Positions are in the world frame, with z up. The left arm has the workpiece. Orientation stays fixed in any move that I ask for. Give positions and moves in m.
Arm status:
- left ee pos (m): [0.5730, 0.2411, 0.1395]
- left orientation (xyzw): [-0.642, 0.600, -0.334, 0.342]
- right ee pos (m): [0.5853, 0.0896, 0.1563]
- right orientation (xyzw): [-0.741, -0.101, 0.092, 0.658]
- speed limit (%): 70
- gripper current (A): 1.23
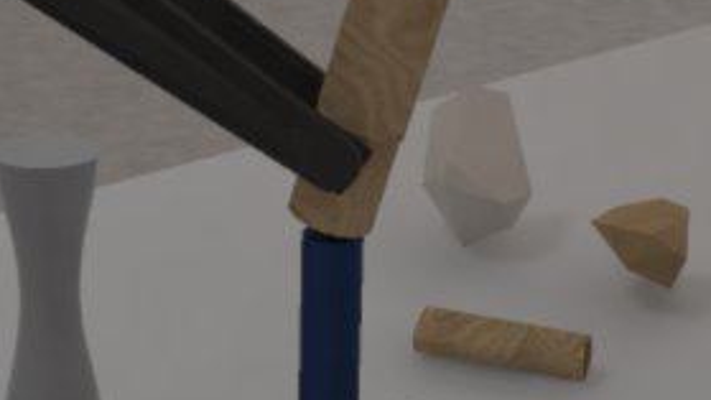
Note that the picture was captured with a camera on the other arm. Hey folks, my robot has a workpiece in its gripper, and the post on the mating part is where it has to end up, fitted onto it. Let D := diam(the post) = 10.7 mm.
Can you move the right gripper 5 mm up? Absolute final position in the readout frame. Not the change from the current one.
[0.5853, 0.0896, 0.1613]
